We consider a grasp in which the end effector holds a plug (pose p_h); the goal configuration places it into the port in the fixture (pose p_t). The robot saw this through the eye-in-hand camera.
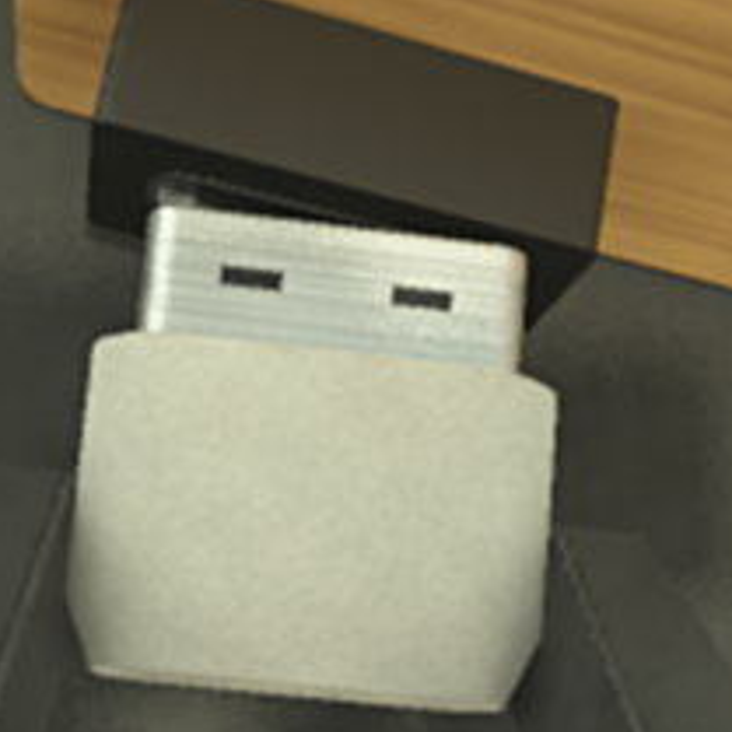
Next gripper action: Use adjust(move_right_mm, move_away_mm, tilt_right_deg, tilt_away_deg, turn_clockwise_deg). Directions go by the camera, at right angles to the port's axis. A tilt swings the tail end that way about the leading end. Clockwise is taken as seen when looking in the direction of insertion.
adjust(-0.8, 9.9, -6, -2, 5)
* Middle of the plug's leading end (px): (338, 243)
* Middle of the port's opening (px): (330, 237)
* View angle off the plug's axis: 67°
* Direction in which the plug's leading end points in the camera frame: [0.09, -0.98, 0.18]
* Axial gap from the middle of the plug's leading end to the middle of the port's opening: 5.2 mm
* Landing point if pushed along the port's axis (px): (348, 189)
